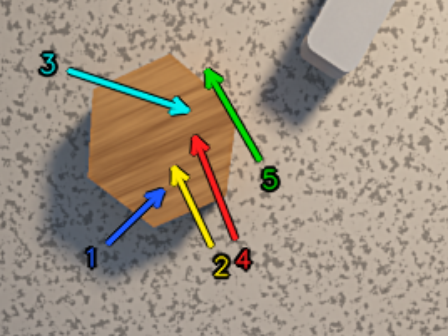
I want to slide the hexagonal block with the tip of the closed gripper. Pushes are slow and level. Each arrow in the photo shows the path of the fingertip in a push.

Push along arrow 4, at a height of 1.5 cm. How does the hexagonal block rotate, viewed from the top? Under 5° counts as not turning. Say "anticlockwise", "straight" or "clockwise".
anticlockwise
